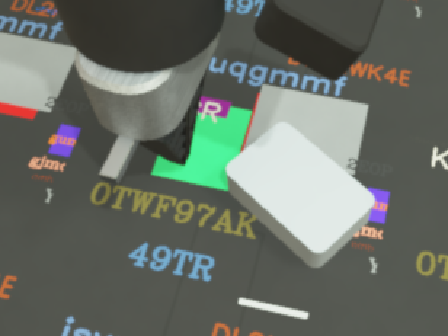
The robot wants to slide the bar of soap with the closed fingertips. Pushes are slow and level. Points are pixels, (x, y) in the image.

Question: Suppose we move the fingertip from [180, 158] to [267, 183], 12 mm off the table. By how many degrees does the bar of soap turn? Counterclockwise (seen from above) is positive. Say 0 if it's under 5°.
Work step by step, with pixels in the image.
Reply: In the image, it goes mostly right.
The center of mass is at [298, 193].
The push's line passes through the center of mass.
Pushing right, through the center of mass, slides it with almost no turn.
Answer: 0
